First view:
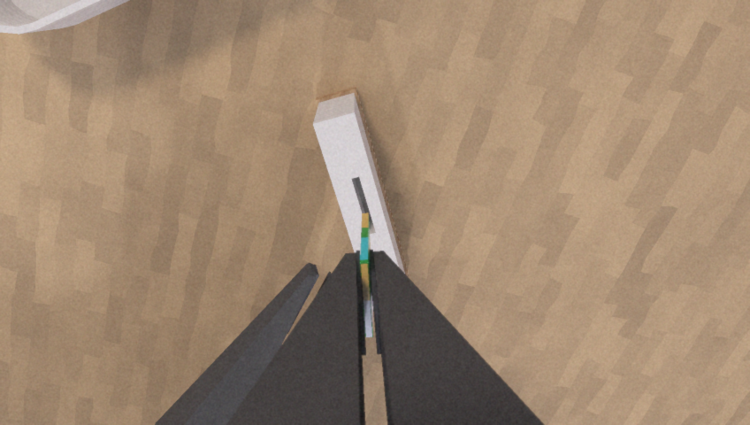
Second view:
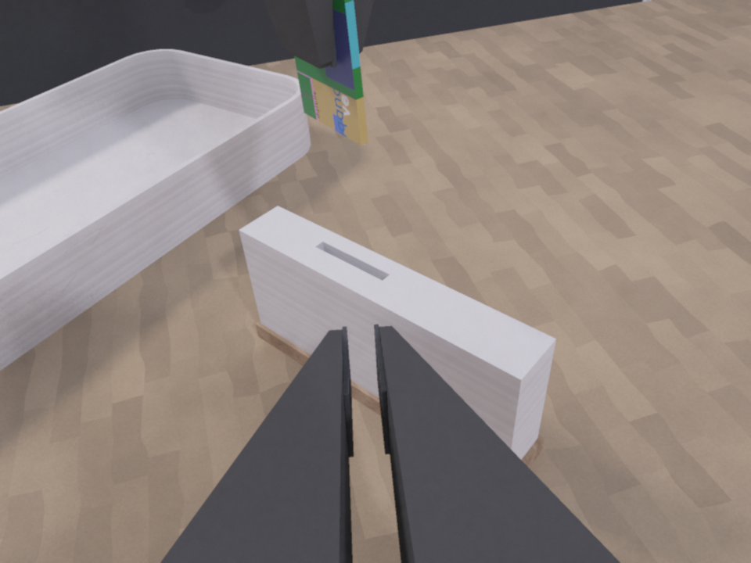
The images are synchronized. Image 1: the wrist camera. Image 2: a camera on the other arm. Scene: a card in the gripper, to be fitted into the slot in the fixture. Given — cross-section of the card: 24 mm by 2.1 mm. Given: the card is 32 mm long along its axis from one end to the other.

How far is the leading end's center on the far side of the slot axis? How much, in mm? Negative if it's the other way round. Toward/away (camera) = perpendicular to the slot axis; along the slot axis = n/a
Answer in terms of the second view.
2.0

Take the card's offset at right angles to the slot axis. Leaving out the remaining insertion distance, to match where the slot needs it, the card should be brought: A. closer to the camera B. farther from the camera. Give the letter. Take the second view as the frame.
A

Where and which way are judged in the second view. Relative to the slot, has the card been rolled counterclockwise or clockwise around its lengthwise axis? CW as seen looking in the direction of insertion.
Clockwise

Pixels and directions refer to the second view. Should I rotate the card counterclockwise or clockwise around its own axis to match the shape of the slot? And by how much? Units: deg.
Counterclockwise, 12°
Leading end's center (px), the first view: (367, 246)
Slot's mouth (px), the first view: (363, 206)
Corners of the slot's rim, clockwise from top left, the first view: (351, 178), (359, 176), (375, 232), (368, 234)
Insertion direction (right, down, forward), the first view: [-0.04, -0.40, 0.91]
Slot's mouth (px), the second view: (351, 260)
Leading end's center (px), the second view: (334, 127)
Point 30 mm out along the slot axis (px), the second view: (342, 165)
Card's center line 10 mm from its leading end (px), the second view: (329, 87)
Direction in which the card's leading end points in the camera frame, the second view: [0.09, 0.75, 0.65]
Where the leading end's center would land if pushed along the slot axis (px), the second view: (348, 256)
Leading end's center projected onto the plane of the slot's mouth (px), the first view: (364, 201)

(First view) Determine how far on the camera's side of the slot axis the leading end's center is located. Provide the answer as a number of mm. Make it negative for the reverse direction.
2.2

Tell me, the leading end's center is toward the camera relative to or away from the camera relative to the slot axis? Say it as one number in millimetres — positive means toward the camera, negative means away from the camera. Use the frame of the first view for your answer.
2.2
